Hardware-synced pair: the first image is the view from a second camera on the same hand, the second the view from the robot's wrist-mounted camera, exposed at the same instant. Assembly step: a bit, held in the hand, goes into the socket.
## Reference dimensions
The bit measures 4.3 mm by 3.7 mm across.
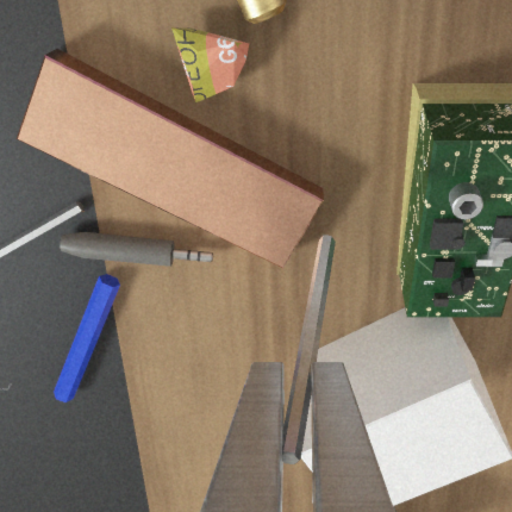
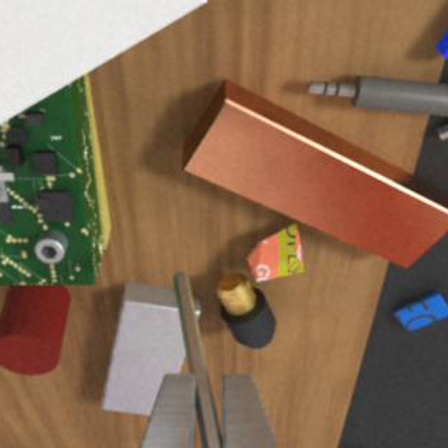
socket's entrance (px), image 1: (468, 207)
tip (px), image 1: (327, 240)
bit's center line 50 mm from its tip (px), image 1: (301, 390)
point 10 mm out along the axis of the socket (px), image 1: (475, 229)
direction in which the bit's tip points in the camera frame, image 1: [0.14, -0.67, 0.73]
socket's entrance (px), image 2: (49, 252)
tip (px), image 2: (180, 276)
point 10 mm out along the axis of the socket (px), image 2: (41, 270)
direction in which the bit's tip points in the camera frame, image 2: [-0.14, -0.58, 0.80]
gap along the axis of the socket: 14 mm
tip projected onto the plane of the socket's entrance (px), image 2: (182, 250)
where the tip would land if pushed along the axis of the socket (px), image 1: (325, 209)

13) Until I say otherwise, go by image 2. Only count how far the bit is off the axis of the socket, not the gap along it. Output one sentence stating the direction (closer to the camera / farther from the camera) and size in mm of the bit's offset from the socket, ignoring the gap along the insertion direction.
The bit is 11 mm closer to the camera.

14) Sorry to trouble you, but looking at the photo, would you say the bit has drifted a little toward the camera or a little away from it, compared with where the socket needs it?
toward

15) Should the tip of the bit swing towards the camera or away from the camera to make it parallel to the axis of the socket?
towards

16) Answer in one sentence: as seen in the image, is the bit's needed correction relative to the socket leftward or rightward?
Its needed correction is leftward.

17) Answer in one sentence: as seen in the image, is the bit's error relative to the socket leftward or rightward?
Its error is rightward.

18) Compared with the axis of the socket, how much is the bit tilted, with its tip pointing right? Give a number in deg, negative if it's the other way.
-7.5

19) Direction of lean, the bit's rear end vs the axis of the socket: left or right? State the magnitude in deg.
right, 7.5°

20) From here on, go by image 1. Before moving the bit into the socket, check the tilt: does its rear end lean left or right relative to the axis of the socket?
left

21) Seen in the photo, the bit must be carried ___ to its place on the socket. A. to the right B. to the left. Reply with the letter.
A
